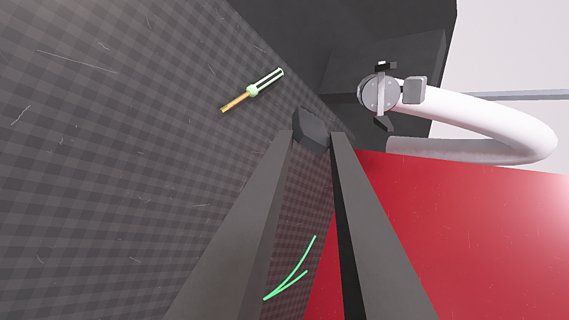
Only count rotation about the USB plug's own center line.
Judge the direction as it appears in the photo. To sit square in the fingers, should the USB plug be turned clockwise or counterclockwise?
counterclockwise
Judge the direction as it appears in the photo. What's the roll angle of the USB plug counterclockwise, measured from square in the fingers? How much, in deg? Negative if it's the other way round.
-31
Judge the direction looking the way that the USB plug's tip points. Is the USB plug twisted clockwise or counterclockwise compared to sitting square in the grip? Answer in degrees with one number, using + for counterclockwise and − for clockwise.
-31
